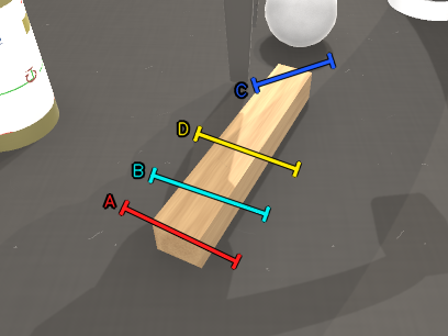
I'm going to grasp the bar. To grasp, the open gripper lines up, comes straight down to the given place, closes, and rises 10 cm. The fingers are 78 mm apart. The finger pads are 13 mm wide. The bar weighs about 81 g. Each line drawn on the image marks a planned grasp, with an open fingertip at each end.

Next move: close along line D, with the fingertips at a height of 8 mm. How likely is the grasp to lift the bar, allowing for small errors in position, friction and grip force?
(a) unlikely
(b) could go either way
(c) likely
c
